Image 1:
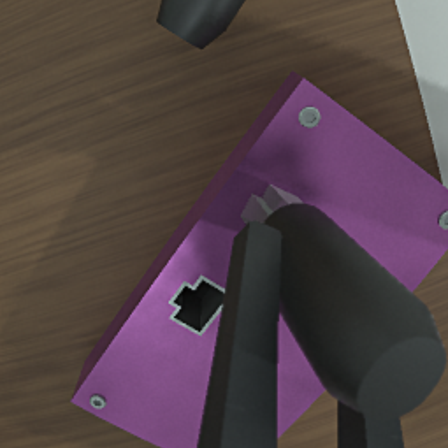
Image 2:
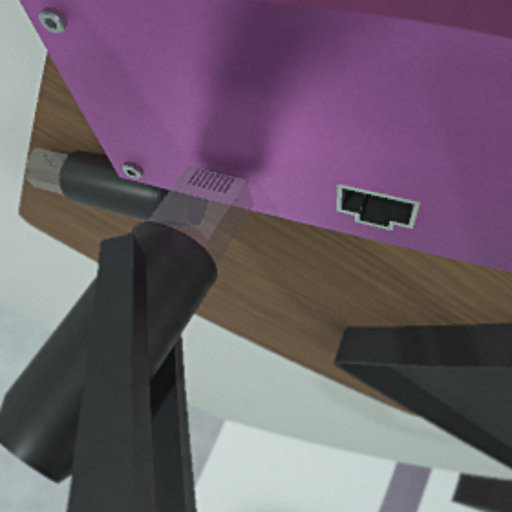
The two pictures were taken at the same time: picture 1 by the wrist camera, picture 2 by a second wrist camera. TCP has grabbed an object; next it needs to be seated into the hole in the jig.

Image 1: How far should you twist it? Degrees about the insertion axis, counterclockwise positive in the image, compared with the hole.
-7
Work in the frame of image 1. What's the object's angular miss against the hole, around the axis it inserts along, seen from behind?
7 degrees counterclockwise
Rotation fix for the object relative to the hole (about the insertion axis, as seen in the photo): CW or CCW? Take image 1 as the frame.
CW
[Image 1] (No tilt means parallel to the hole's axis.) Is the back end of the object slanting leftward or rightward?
It slants rightward.
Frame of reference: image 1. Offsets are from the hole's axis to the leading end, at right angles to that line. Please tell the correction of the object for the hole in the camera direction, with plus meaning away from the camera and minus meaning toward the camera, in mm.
+21.9 mm
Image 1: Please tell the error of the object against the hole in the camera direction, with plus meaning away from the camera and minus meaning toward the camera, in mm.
-21.9 mm
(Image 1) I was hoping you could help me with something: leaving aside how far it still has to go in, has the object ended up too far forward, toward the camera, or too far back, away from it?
forward
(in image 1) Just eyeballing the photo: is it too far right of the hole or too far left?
It's too far right.
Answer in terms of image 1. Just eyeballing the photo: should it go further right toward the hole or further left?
It should go further left.
